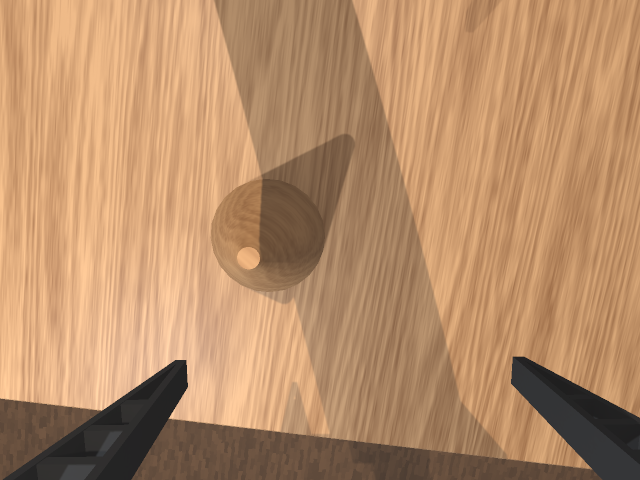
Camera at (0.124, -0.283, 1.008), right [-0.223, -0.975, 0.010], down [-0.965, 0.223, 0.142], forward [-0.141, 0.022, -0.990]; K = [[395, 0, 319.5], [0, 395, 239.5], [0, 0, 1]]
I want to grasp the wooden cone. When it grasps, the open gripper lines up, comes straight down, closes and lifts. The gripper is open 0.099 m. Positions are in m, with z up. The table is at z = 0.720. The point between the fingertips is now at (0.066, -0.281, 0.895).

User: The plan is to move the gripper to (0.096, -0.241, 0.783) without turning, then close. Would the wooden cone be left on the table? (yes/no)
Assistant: no

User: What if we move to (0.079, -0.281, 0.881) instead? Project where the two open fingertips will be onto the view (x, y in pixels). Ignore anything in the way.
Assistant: (190, 318) and (485, 315)

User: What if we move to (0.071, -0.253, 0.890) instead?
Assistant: (102, 371) and (417, 368)

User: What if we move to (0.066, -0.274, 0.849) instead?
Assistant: (207, 324) and (443, 322)

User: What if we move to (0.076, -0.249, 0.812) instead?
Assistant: (173, 292) and (368, 290)
